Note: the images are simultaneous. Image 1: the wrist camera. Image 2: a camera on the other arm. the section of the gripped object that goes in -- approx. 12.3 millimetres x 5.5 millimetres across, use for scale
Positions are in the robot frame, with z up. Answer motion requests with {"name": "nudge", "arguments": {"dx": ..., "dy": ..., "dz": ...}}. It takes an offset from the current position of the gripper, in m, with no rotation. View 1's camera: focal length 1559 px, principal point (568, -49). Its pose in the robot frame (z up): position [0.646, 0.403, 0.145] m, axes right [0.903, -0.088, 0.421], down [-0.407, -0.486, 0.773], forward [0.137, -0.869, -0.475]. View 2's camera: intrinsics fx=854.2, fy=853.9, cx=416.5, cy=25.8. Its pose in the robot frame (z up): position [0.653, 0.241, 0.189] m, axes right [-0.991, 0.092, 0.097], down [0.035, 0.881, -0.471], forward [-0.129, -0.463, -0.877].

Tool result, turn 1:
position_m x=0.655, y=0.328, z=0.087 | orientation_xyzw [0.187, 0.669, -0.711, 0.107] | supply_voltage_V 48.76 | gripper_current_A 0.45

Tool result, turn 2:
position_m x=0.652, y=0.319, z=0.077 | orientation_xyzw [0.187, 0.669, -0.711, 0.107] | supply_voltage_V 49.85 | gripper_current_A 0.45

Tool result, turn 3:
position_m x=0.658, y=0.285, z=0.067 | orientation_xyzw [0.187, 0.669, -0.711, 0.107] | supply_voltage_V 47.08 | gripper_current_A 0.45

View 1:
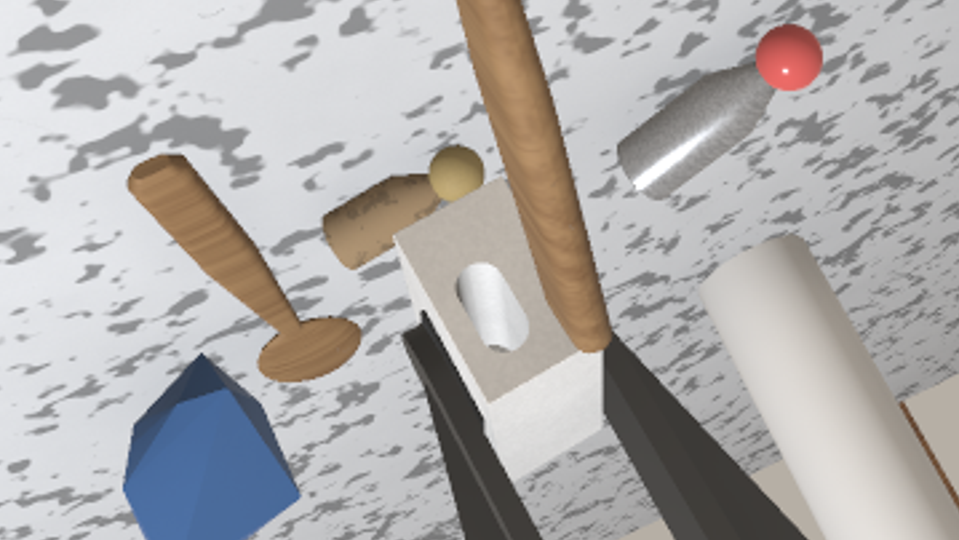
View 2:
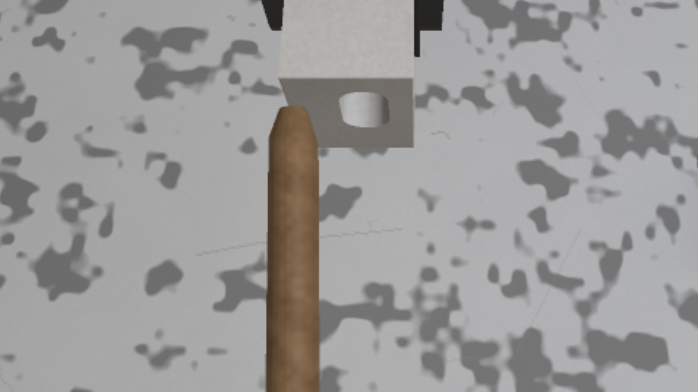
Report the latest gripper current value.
0.45 A
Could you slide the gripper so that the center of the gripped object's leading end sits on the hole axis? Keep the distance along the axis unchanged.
{"name": "nudge", "arguments": {"dx": -0.009, "dy": 0.001, "dz": -0.009}}
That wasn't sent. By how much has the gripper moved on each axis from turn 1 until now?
x=0.003, y=-0.043, z=-0.020
